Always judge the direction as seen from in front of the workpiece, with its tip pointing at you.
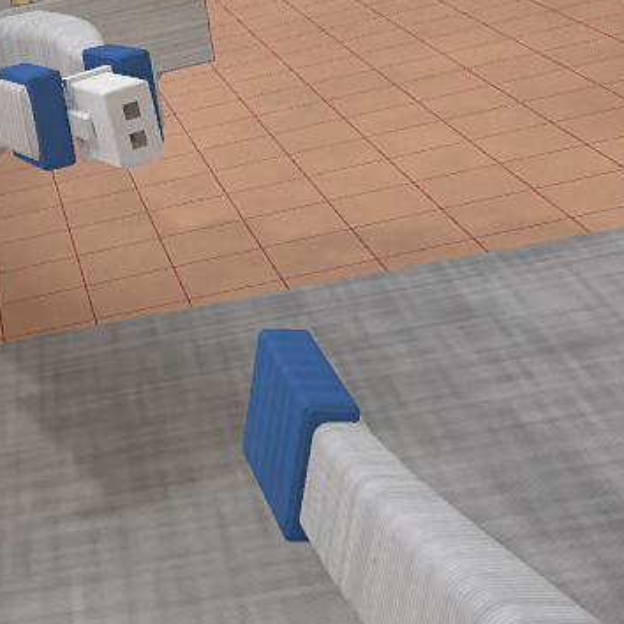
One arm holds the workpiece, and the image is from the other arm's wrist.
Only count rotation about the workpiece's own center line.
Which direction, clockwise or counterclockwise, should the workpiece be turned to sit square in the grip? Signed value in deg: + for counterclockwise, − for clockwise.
-4
